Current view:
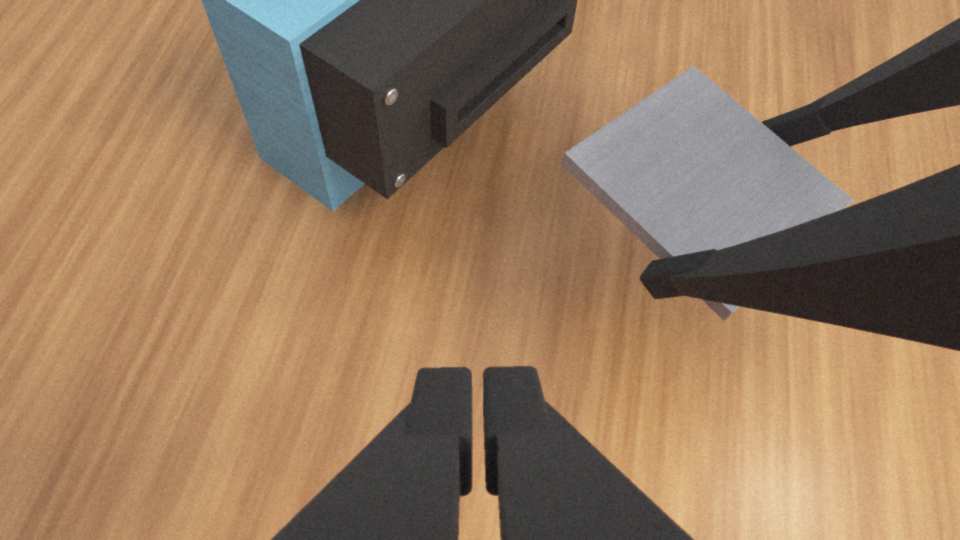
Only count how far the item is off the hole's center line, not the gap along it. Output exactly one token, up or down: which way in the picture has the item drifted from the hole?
up
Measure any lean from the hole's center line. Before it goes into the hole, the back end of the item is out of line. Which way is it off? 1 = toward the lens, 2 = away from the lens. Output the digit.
1
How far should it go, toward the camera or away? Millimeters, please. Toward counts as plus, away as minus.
-6 mm
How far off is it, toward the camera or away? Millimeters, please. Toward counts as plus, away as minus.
+6 mm
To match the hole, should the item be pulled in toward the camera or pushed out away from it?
Pushed out
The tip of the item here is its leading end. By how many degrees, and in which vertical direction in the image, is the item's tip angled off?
11° up
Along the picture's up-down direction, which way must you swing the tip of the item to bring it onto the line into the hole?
Downward
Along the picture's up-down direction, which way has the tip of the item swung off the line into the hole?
Upward
